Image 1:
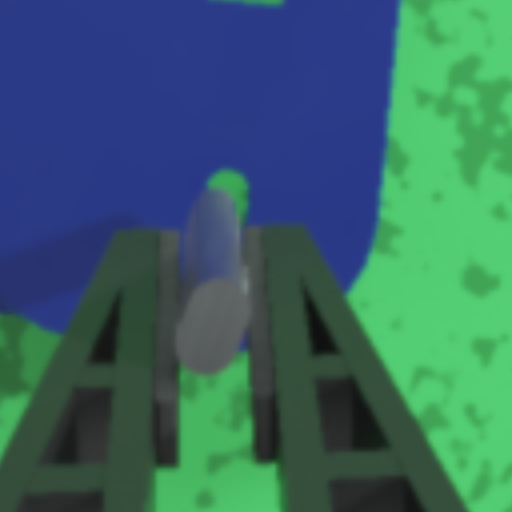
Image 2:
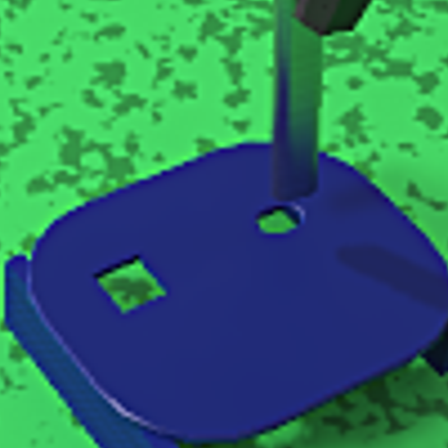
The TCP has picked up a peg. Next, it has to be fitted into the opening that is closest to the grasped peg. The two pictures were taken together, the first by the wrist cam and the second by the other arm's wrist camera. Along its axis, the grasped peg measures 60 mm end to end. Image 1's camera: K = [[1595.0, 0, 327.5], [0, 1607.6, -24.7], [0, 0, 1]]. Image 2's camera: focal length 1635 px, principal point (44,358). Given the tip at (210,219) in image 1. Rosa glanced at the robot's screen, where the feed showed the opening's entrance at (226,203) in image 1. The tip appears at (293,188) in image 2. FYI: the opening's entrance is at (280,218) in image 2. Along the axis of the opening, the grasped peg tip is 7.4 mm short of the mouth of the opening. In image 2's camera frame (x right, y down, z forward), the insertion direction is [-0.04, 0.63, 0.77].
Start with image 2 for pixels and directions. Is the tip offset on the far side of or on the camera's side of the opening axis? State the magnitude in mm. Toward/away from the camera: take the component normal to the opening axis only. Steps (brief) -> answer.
Image 2: tip at (293,188), opening at (280,218)
Image 1: tip at (210,219), opening at (226,203)
Let g be the gap along the axis, d the offset away from image 2's camera, and s the offset to the right in image 2
s ≈ 1.0 mm
In image 2 it looks 4.7 mm out along the axis: 0.71 g + 0.7 d = 4.7
In image 1 it looks -1.2 mm across the axis (right is positive): 0.82 d - 0.57 s = -1.2
Solving: g = 7.4 mm, d = -0.8 mm
So: 0.8 mm to the camera's side

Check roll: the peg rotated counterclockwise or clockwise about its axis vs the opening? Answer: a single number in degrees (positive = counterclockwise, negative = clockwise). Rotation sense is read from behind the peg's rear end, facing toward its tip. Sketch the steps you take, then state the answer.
Across its tip, its midline runs from (271,194) to (316,182)
Matched to the opening, that would run from (274,198) to (312,178)
So it's rolled about 16° clockwise
So: -16

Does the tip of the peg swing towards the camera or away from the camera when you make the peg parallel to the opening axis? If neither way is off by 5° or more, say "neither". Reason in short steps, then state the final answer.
Tip at (293,188)
20 mm back along its center line: (297,87)
If it were straight, that would be at (316,86)
The difference has a component of 3.2 px towards the camera
At about 4.65 px/mm, that's 3.2 / 4.65 = 0.7 mm
Its rear end leans asin(0.7 / 20) = 2° that way, so its tip points away from the camera
So: neither

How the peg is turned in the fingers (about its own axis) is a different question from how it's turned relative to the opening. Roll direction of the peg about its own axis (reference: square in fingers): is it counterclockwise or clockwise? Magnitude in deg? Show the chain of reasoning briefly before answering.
Across its tip, its midline runs from (271,194) to (316,182)
Square in the fingers, that would run from (276,200) to (311,177)
So it's rolled about 23° clockwise
So: 23° clockwise

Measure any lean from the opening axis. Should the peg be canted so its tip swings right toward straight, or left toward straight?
Left

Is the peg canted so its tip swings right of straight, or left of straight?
Right
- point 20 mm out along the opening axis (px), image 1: (213,248)
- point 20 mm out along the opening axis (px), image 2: (301,121)
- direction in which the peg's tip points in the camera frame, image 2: [0.09, 0.63, 0.77]
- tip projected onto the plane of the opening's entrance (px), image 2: (286,222)
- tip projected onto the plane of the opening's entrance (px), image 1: (215,203)
